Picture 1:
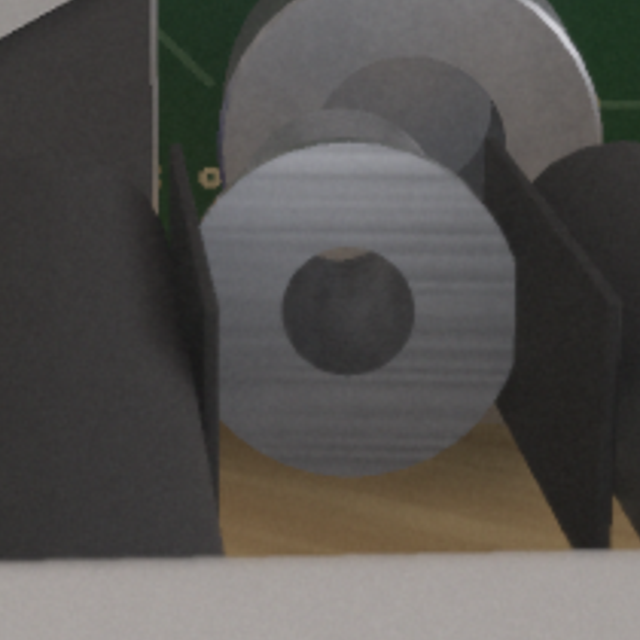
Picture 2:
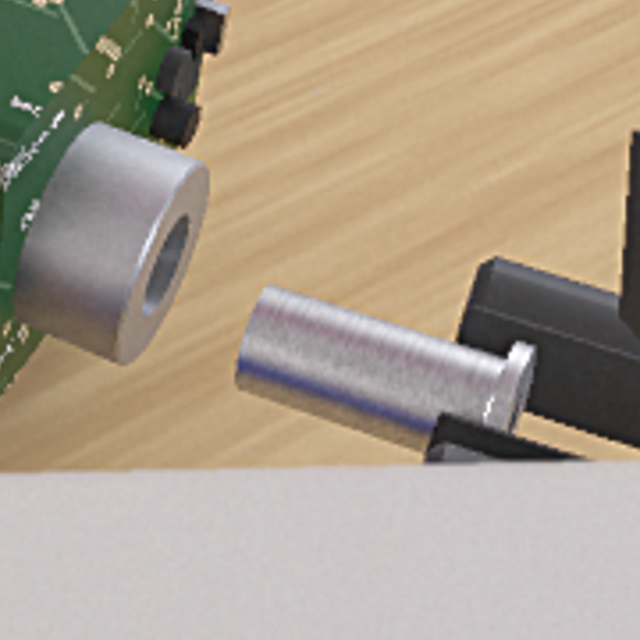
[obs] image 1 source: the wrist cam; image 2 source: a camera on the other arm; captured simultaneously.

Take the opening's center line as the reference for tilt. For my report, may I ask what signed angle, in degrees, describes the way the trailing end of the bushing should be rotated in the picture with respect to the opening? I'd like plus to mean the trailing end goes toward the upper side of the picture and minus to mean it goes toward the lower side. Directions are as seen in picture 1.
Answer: -6°

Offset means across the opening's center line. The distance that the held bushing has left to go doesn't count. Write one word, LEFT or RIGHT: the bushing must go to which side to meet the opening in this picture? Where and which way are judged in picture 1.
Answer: RIGHT
